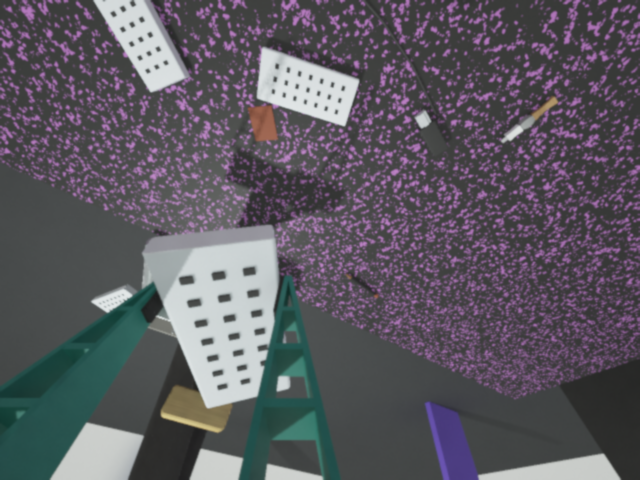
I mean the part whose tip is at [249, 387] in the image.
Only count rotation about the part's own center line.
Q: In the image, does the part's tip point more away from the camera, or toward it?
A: Away
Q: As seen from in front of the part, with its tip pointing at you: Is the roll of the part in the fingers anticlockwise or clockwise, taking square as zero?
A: Clockwise
